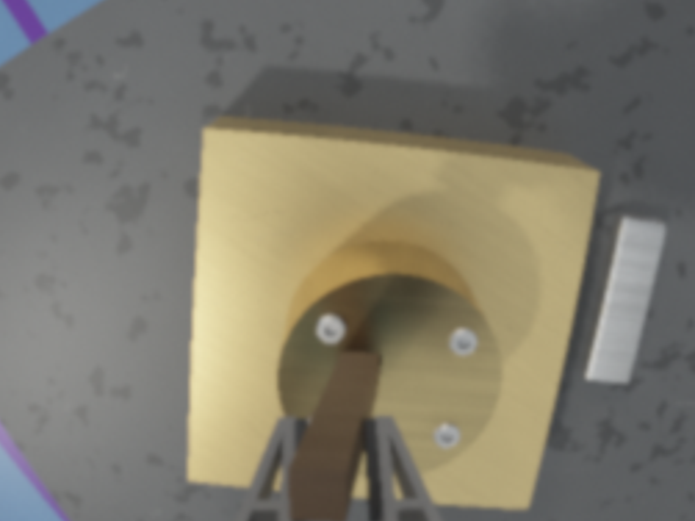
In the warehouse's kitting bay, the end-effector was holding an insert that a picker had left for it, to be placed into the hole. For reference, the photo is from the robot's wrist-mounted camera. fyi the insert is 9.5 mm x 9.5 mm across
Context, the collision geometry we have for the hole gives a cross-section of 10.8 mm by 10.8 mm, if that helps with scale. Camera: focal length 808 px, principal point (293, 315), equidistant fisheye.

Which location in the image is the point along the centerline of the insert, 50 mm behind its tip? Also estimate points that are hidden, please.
(336, 440)
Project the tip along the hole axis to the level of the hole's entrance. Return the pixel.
(359, 366)
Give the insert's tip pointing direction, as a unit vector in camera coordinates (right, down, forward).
[0.17, -0.20, 0.96]
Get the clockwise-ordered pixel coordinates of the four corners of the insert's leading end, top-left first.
(341, 351), (379, 353), (378, 389), (341, 388)
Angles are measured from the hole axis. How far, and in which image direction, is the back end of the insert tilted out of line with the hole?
6.2° to the left
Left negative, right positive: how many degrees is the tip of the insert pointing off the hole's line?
6.2°
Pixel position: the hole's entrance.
(359, 372)
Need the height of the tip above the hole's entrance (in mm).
3 mm
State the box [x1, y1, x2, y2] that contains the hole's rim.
[336, 351, 382, 393]
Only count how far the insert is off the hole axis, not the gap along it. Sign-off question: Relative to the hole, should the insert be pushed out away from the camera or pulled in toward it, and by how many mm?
Out away from the camera, 2 mm
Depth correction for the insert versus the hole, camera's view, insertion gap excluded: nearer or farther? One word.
farther
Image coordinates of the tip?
(360, 370)
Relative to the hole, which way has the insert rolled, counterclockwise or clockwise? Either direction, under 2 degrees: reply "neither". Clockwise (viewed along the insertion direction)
counterclockwise
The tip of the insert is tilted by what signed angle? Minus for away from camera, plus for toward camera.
-8.8°
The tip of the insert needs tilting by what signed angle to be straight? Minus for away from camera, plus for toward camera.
+8.8°
